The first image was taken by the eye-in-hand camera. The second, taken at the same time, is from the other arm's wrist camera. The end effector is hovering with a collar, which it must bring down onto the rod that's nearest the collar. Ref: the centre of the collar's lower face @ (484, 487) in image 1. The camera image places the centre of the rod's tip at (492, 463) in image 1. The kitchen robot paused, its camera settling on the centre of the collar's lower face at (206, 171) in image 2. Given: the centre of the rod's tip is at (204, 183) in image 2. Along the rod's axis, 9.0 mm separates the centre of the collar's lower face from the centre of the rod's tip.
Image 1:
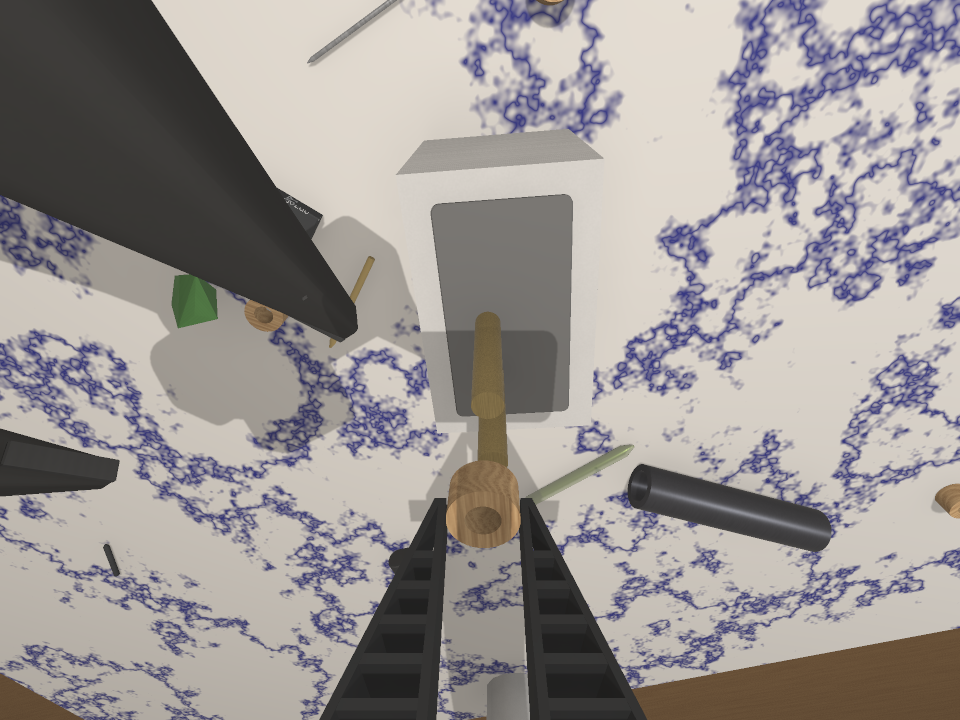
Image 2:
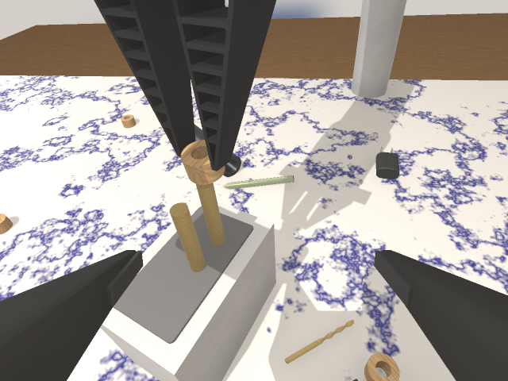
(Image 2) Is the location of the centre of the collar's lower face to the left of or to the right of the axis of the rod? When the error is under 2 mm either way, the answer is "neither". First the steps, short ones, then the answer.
Leading end at (206, 171), rod at (204, 183)
Gap along the axis ≈ 9.0 mm
Pushed straight on, it lands at (209, 183)
Its miss has a component of 4.7 px right
Scale that way ≈ 1.78 px/mm
Offset = 4.7 / 1.78 = 2.6 mm
=> right

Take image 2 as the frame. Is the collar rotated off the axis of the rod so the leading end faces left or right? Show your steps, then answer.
Leading end at (206, 171)
10 mm back along its center line: (202, 157)
If it were straight, that would be at (203, 156)
The difference has a component of 1.3 px left
At about 1.93 px/mm, that's 1.3 / 1.93 = 0.7 mm
Its tail end leans asin(0.7 / 10) = 4° that way, so its leading end points right
=> right

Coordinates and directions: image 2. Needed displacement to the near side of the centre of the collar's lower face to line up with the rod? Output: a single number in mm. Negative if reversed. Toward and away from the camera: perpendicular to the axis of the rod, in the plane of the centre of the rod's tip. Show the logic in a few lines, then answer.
Image 2: leading end at (206, 171), rod at (204, 183)
Image 1: leading end at (484, 487), rod at (492, 463)
Let g be the gap along the axis, d the offset away from image 2's camera, and s the offset to the right in image 2
s ≈ 2.6 mm
In image 2 it looks 6.1 mm out along the axis: 0.77 g + 0.64 d - 0.01 s = 6.1
In image 1 it looks -2.7 mm across the axis (right is positive): 0.74 d - 0.67 s = -2.7
Solving: g = 9.0 mm, d = -1.3 mm
=> -1.3

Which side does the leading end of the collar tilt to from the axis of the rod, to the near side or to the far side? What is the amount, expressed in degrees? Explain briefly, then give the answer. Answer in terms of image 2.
If it were straight, the collar would be seen about 52° from end-on
It's seen about 48° from end-on
Its tail end leans 52 - 48 = 4° to the near side, so its leading end points to the far side
=> far side, 4°
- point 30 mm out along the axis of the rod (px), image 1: (493, 544)
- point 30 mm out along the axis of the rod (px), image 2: (193, 138)
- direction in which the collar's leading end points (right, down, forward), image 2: [0.12, 0.66, 0.74]
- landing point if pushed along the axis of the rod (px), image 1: (484, 466)
